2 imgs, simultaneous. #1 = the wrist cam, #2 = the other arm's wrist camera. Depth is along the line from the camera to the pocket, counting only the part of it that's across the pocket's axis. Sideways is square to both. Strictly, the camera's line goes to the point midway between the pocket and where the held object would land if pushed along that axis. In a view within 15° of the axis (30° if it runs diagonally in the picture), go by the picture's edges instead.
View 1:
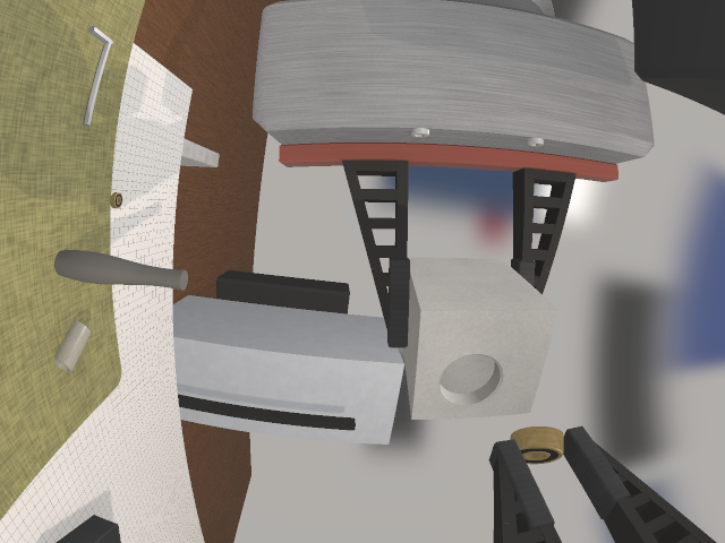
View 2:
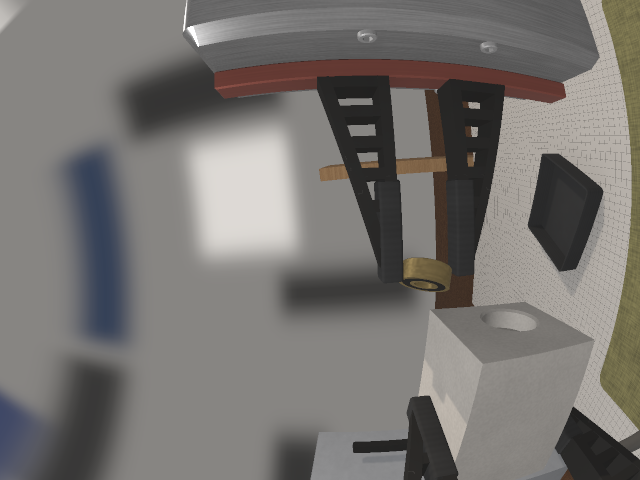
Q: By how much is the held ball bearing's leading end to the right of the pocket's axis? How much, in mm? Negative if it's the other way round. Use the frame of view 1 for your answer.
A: 11
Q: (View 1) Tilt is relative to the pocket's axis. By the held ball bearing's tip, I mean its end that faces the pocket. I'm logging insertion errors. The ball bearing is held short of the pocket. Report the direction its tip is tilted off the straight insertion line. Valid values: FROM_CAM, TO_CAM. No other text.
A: TO_CAM
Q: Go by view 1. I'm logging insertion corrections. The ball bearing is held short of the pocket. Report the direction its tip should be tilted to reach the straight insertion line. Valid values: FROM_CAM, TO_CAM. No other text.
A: FROM_CAM
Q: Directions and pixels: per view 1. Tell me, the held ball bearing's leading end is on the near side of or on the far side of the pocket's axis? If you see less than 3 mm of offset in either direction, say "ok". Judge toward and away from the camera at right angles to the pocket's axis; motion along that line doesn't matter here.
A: far side
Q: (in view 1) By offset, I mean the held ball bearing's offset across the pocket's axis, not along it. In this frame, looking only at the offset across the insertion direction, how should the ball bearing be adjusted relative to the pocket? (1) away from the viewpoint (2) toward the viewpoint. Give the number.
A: 2
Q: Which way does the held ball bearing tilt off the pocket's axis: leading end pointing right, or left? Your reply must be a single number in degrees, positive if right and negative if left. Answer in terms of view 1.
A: 25
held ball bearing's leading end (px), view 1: (536, 436)
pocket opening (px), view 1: (471, 382)
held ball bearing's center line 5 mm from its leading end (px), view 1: (536, 452)
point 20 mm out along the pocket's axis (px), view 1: (489, 433)
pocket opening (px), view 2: (509, 318)
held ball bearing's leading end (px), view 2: (423, 285)
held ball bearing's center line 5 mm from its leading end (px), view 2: (426, 269)
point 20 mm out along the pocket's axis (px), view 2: (518, 249)
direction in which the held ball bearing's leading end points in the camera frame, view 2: [-0.25, 0.92, -0.31]
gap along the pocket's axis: 6 mm
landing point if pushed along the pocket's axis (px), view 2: (422, 305)
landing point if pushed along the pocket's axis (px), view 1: (529, 422)
